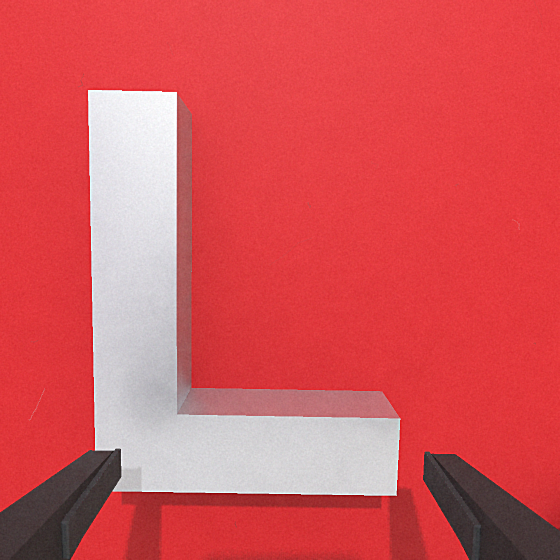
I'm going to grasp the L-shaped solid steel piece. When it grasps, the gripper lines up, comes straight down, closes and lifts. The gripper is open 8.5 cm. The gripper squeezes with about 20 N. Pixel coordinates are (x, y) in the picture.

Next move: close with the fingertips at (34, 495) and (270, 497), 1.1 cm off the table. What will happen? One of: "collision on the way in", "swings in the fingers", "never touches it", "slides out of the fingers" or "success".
never touches it
